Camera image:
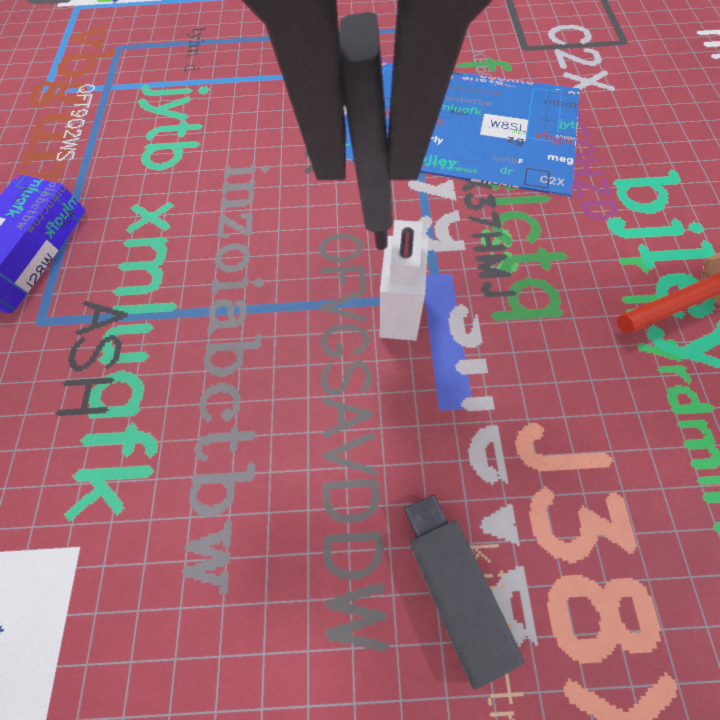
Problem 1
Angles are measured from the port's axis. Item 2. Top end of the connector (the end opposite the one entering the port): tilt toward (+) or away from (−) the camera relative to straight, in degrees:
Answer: -4°
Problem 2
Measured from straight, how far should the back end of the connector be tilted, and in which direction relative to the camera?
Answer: 4°, toward the camera
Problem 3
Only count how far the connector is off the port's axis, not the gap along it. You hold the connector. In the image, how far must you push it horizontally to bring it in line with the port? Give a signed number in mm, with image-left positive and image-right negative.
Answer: -5 mm
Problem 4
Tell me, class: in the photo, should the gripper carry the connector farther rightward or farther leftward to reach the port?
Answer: It should carry it farther rightward.
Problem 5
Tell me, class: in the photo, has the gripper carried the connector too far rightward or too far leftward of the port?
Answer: It has carried it too far leftward.
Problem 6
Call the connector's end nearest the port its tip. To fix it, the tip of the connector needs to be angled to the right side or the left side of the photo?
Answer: It needs to be angled to the left side.
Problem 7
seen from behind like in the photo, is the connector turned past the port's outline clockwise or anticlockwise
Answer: anticlockwise
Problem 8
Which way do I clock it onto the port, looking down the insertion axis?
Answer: Clockwise
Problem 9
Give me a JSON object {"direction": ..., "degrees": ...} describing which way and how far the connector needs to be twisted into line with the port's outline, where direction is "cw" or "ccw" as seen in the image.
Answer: {"direction": "cw", "degrees": 6}
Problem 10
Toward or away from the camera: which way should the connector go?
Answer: Away from the camera
